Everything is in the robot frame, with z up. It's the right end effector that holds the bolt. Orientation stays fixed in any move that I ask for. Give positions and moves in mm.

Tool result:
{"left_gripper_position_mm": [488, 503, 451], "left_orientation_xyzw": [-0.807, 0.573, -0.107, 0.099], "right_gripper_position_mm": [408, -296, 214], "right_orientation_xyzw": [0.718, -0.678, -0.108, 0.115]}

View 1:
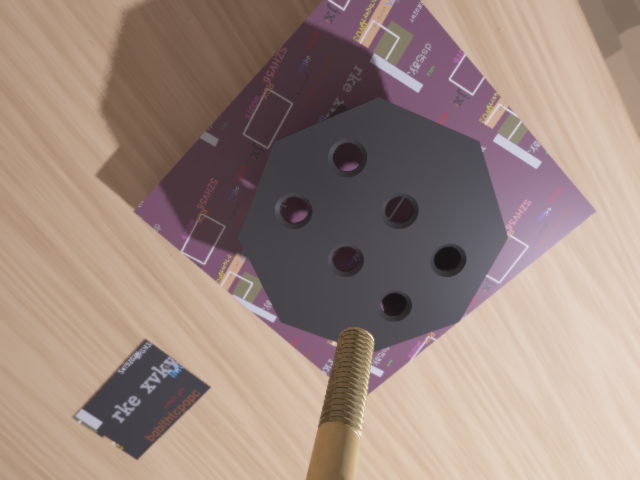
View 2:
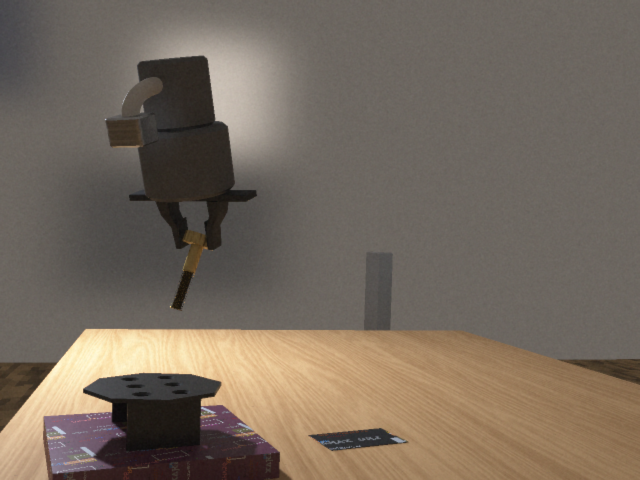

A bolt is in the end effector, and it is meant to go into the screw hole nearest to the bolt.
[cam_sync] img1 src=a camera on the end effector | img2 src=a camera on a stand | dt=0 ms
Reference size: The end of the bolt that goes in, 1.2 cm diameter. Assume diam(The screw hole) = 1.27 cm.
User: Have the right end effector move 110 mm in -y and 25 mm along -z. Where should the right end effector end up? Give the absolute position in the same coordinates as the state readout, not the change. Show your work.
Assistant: Now at [408, -296, 214]
Move by [0, -110, -25]
x: 408 + 0 = 408
y: -296 - 110 = -406
z: 214 - 25 = 189
Final answer: [408, -406, 189]
